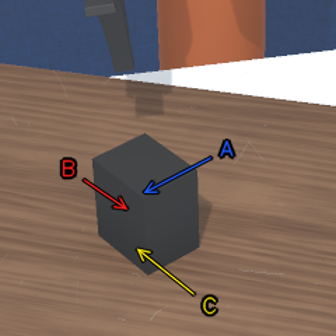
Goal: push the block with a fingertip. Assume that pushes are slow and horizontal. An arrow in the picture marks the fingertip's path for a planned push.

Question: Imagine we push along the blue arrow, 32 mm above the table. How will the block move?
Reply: It slides, and turns counterclockwise by about 25° (seen from above).
